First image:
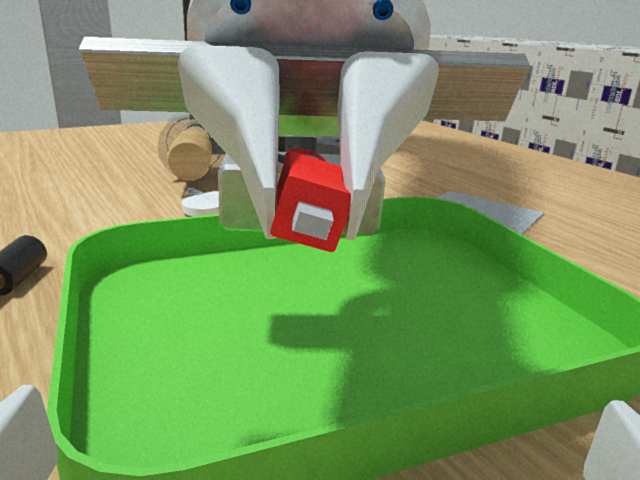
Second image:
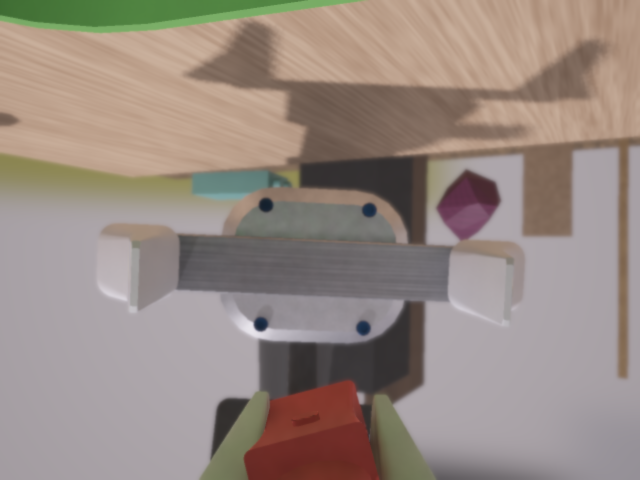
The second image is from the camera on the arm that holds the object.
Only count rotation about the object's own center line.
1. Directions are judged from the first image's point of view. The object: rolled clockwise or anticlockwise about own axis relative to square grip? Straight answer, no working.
clockwise
